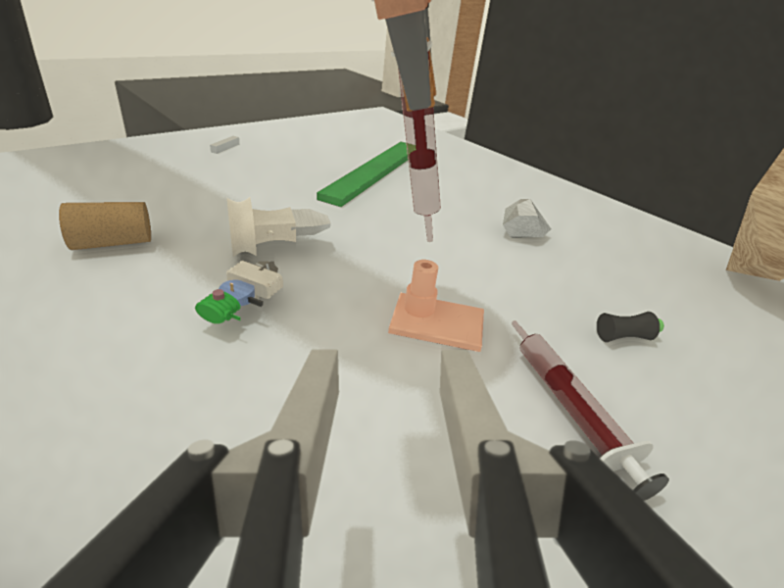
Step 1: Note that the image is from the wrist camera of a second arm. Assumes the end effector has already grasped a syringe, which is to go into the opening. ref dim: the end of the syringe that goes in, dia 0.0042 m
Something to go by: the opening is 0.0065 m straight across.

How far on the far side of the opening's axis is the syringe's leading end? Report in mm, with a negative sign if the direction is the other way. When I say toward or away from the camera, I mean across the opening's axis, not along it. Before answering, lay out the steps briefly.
Bottom at [430, 240], opening at [426, 265]
Gap along the axis ≈ 15.8 mm
Pushed straight in, it lands at [426, 265]
Its miss has a component of 0.1 px nearer to the camera
Scale that way ≈ 0.92 px/mm
Offset = 0.1 / 0.92 = 0.1 mm
Answer: -0.1
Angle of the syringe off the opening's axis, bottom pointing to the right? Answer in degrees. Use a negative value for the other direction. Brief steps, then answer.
Bottom at [430, 240]
50 mm back along its center line: [421, 149]
If it were straight, that would be at [445, 149]
The difference has a component of 23.2 px to the left
At about 2.08 px/mm, that's 23.2 / 2.08 = 11.2 mm
Its tail end leans asin(11.2 / 50) = 13° that way, so its bottom points to the right
Answer: 13
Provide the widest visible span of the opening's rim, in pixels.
12 px
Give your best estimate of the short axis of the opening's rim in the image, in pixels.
6 px
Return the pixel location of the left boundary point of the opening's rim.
[420, 264]
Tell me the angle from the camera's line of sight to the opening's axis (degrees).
59°
